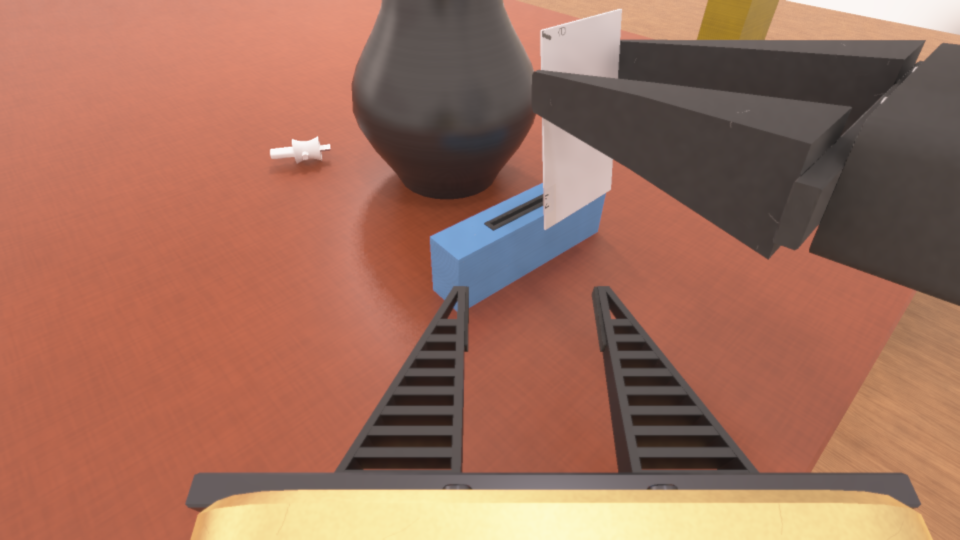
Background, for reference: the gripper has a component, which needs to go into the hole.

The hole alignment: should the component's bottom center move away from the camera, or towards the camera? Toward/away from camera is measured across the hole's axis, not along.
Away
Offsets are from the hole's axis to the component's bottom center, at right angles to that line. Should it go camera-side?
No.
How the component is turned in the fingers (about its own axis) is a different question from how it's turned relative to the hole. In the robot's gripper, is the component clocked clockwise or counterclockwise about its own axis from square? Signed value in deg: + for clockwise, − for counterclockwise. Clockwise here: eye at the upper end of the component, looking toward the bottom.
0
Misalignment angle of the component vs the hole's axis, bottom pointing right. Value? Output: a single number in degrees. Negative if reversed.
7
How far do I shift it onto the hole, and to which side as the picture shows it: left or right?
26.0 mm to the left
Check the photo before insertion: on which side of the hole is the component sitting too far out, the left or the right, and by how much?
The right, 26.0 mm
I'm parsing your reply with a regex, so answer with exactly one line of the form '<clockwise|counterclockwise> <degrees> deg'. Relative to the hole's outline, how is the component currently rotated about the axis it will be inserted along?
counterclockwise 5 deg
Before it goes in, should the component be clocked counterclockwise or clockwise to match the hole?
clockwise
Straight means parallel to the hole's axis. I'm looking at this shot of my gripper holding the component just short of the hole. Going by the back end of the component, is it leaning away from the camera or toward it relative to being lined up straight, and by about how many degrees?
Away from the camera, 7°
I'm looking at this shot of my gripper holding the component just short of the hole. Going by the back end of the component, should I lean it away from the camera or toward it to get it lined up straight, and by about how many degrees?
Toward the camera, 7°
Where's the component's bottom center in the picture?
x=579, y=208
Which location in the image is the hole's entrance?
x=529, y=205
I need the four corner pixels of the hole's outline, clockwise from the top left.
x=490, y=222, x=562, y=187, x=565, y=189, x=493, y=225
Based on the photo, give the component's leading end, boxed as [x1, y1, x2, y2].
[545, 190, 609, 229]
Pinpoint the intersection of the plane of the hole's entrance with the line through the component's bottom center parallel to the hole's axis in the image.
x=574, y=235
